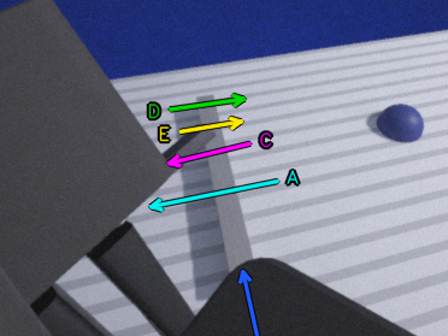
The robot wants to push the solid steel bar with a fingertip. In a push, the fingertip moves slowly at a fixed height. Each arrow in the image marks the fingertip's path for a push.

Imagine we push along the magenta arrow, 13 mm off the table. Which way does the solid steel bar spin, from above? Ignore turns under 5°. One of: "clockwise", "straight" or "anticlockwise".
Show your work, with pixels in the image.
The push goes from (249, 143) to (169, 163).
In the image, it goes mostly left.
The center of mass is at (221, 175).
The push's line passes above the center of mass.
Pushing left, above the center of mass, turns it counterclockwise.
Answer: anticlockwise
